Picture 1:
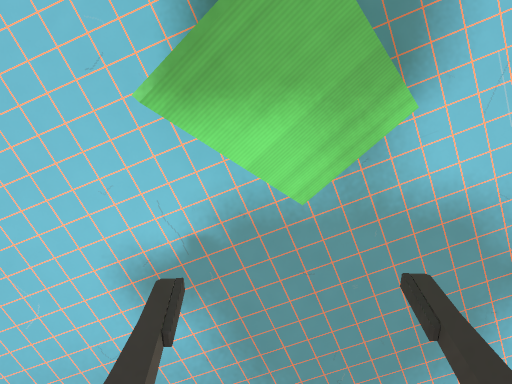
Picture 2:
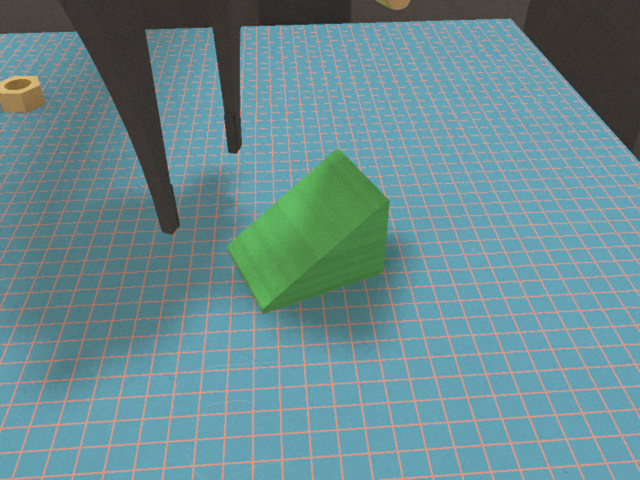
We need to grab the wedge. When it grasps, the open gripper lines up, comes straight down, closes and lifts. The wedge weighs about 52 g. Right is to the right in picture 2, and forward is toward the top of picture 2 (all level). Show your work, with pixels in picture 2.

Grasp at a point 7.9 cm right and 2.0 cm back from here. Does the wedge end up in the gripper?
Open fingertips: (371, 256) and (400, 176)
Their height above the table: 3.1 cm
Way in: clear.
The fingers overlap it by 0.9 cm from their tips.
They only catch its edge, so the first finger pushes it aside.
Answer: No.
